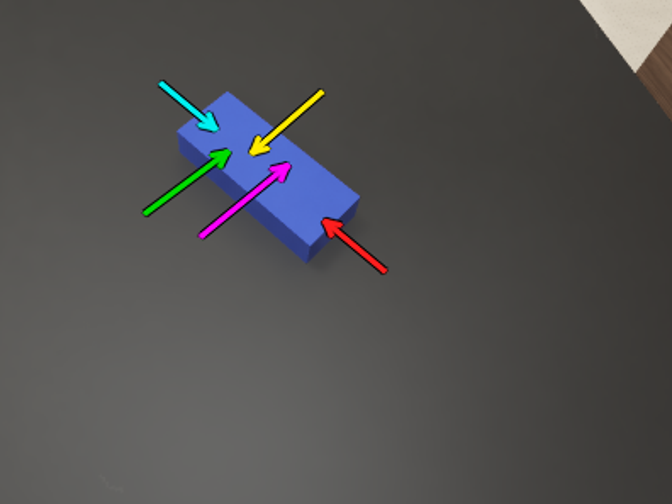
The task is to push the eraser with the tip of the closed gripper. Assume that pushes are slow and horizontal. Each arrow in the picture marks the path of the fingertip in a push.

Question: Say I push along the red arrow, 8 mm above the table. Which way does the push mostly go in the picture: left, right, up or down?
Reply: left

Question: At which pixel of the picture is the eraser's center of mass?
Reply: (265, 173)

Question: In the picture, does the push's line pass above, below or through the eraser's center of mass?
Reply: Through it

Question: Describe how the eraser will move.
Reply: It slides along with almost no turn.
